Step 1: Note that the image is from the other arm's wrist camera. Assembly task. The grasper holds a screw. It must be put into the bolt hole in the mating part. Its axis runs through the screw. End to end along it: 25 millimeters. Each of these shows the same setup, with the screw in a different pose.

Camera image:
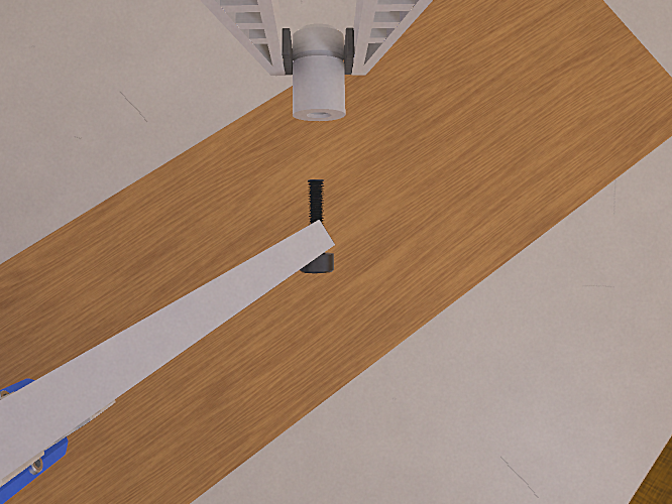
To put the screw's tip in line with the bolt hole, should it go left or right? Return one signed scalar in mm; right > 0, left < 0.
1.1
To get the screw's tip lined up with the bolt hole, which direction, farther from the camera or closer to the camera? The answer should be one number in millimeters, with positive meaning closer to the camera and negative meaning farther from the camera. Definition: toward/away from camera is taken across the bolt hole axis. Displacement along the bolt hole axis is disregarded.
0.7
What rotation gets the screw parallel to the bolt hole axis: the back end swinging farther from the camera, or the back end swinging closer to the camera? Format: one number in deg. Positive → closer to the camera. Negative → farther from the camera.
3
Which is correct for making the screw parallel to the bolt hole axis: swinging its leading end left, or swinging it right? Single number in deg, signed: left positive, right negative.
0
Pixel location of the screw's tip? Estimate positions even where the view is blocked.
[315, 179]
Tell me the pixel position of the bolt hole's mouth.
[318, 115]
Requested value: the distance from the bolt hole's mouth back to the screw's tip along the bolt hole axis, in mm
18.6 mm

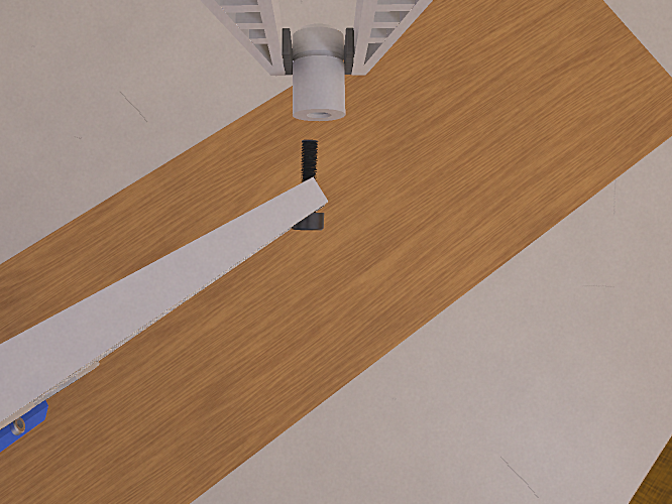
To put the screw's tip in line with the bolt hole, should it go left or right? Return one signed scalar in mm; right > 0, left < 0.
2.7
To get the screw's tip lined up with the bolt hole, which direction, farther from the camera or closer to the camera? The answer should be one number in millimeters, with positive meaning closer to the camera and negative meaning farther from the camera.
1.7
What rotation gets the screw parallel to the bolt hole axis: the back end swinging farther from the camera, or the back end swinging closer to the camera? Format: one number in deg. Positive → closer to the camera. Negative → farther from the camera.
3
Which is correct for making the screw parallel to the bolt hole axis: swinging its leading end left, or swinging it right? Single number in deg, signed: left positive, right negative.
2
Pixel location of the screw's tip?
[309, 140]
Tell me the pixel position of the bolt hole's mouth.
[318, 115]
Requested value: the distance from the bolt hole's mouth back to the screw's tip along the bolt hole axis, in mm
7.1 mm

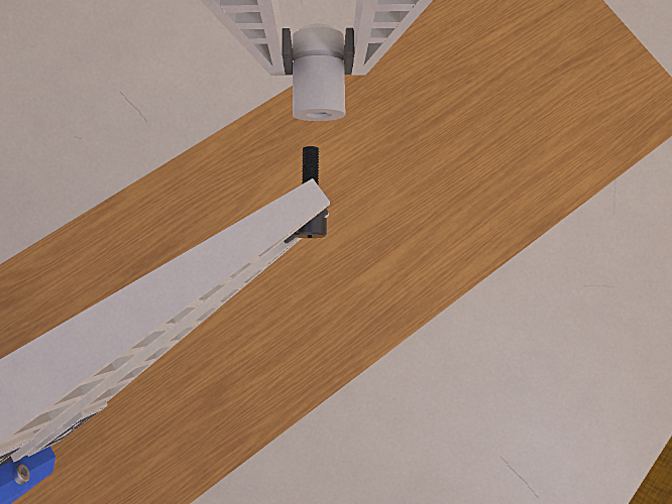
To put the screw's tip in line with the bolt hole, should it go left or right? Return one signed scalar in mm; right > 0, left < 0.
2.4
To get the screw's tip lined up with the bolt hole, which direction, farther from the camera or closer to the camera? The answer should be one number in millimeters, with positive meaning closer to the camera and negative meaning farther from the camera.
2.8
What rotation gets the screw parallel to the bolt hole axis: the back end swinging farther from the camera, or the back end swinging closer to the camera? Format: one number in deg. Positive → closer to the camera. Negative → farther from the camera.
-7
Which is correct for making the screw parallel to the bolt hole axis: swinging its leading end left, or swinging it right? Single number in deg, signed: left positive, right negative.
1
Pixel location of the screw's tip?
[310, 148]
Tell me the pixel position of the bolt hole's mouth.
[318, 115]
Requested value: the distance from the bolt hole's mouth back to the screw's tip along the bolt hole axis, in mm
9.1 mm

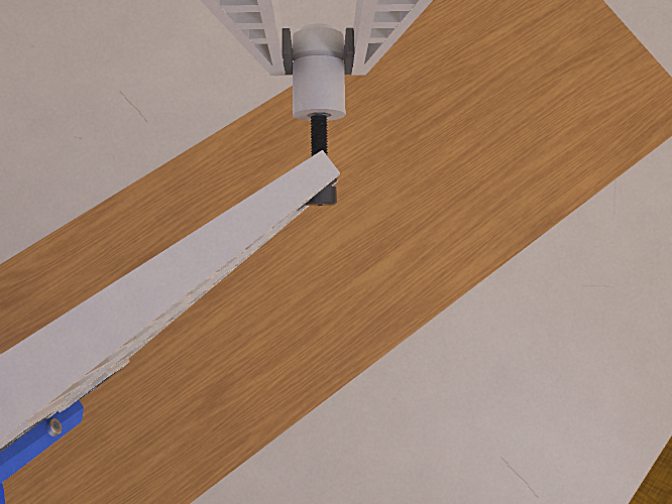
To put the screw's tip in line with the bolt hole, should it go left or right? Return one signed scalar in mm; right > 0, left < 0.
0.0
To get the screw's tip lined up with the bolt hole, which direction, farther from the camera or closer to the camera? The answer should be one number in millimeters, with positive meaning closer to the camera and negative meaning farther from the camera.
0.0
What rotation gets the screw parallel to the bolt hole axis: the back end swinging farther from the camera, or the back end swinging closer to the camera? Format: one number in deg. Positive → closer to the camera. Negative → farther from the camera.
0
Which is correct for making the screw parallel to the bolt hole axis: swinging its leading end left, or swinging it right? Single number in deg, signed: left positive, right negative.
0
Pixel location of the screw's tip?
[318, 116]
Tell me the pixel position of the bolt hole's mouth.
[318, 115]
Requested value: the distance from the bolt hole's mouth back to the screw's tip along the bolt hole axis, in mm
0.3 mm

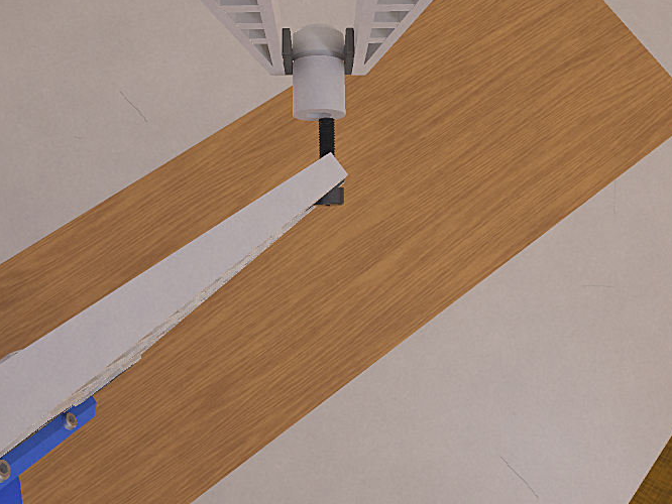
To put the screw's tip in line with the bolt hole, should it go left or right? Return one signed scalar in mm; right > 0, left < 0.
-2.2
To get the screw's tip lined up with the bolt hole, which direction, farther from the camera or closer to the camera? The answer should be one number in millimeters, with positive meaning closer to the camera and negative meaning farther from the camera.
4.6
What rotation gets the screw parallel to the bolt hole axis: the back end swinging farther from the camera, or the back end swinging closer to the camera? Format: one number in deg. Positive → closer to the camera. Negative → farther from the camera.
0
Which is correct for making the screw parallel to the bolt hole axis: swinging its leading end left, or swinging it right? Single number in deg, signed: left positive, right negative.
0
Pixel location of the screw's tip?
[326, 119]
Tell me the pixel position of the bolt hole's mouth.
[318, 115]
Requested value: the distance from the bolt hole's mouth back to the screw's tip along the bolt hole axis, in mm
0.1 mm

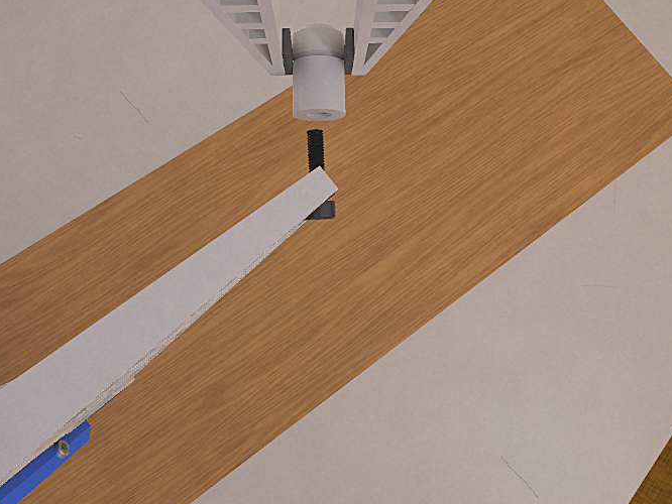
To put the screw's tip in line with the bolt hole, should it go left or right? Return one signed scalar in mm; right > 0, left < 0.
1.2
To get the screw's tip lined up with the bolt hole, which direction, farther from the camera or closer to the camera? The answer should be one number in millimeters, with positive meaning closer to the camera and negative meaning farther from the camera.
1.2
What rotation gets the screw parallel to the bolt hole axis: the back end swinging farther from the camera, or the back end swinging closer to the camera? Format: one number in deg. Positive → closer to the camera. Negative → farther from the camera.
0
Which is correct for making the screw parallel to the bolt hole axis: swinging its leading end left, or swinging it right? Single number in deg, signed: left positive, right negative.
-2
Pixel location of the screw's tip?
[315, 130]
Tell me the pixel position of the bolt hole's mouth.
[318, 115]
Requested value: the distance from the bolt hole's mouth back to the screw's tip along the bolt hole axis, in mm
4.3 mm

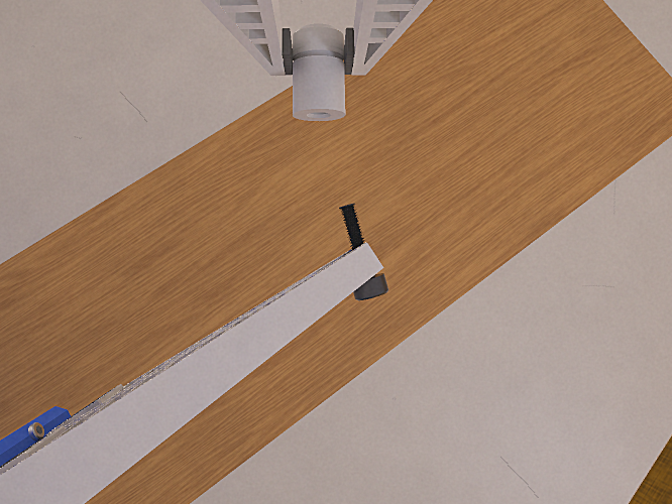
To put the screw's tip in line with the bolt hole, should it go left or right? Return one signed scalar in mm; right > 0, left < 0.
-7.5
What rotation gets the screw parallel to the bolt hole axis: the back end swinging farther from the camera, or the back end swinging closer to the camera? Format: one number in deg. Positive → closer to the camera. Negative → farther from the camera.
1
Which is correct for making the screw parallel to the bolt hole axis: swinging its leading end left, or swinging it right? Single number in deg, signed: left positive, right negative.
-15
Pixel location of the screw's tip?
[346, 205]
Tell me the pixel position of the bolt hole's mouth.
[318, 115]
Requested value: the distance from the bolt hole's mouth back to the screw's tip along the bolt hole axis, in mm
25.9 mm

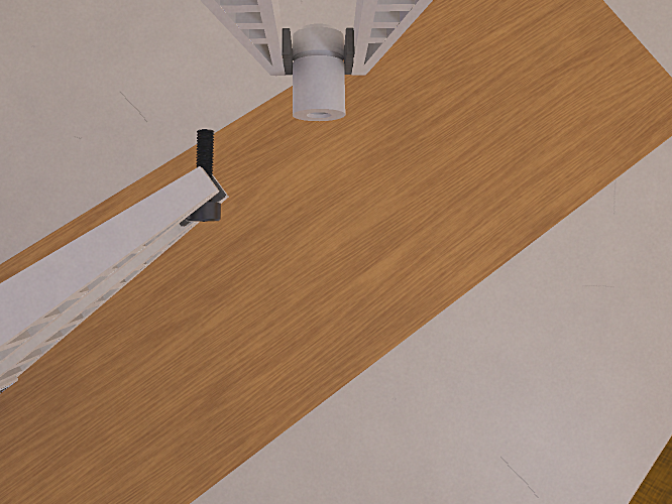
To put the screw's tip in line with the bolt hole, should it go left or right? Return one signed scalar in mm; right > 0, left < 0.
32.0
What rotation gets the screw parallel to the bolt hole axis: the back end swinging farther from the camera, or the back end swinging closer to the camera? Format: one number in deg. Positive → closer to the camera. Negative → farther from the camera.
0
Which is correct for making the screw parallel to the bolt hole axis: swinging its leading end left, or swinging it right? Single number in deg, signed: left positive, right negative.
0
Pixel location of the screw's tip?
[205, 130]
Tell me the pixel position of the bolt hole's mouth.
[318, 115]
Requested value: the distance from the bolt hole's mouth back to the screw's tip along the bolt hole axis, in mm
4.4 mm
